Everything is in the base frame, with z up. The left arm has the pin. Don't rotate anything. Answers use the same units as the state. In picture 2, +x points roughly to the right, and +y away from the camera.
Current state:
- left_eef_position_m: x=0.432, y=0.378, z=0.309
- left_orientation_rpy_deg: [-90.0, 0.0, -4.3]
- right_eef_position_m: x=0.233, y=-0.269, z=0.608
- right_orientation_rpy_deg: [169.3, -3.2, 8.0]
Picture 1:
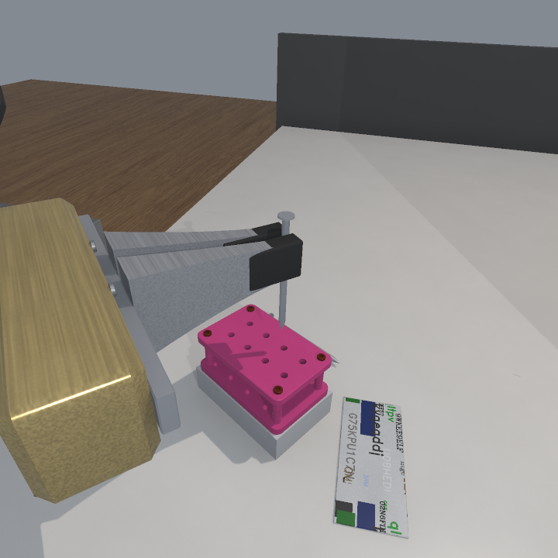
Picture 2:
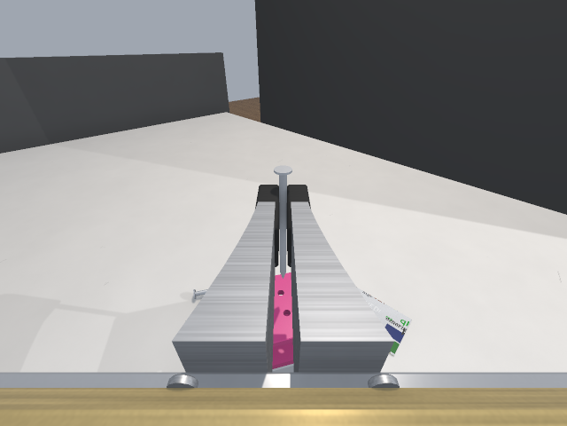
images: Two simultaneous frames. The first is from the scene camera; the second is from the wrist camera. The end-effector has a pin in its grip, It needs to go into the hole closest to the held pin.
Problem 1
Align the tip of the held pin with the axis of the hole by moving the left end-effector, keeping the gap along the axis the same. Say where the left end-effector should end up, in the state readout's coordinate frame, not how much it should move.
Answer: x=0.431, y=0.381, z=0.309

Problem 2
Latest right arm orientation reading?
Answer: [169.3, -3.2, 8.0]
